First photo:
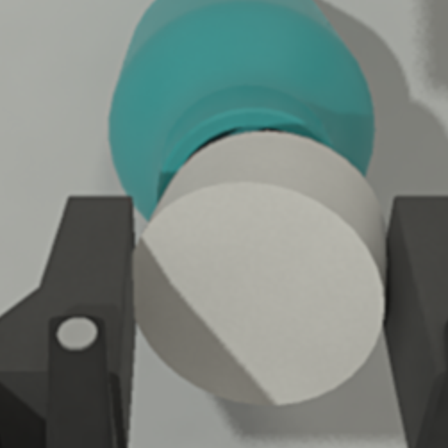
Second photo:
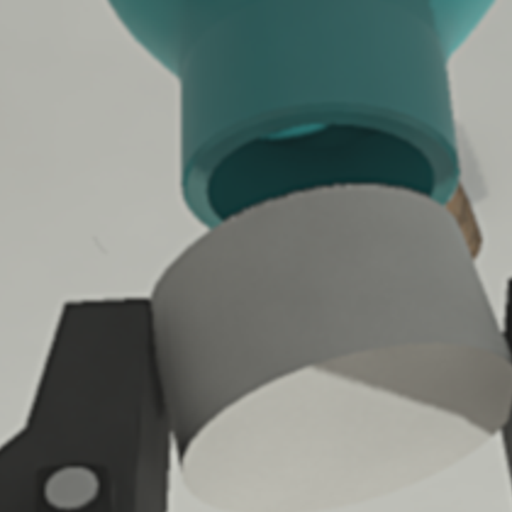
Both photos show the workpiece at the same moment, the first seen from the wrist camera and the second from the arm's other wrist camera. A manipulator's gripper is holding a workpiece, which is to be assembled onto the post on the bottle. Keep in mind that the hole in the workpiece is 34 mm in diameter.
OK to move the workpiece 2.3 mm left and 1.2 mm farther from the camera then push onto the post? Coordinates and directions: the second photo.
Not yet. That move goes the wrong way. Swing the workpiece's tail end 12° left and 4° farther from the camera, pivoting on its leading end. Move the workpiece 2.3 mm right and 1.2 mm farther from the camera. Then guide it straight on.
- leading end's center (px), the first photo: (270, 237)
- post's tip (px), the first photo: (251, 200)
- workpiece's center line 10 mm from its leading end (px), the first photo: (261, 268)
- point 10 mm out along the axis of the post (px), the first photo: (255, 222)
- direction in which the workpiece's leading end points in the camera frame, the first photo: [0.21, -0.42, 0.88]
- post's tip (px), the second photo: (320, 190)
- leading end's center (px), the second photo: (306, 286)
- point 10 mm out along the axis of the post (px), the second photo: (325, 264)
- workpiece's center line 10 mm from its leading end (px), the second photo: (329, 362)
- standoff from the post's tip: 13.4 mm
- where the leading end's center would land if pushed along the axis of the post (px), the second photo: (300, 186)
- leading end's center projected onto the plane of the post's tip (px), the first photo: (265, 206)
